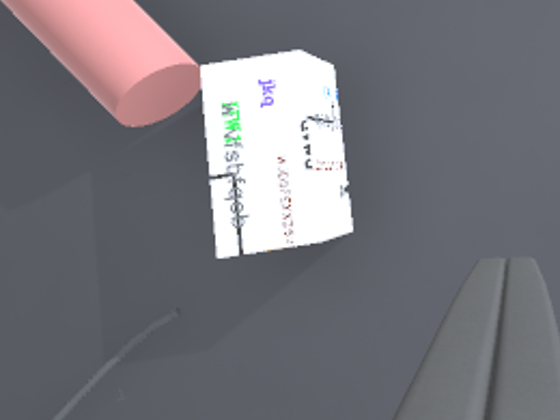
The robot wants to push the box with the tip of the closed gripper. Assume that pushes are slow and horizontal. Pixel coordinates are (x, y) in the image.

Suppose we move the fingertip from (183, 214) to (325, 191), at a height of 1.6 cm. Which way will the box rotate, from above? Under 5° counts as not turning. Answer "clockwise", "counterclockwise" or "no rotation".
counterclockwise
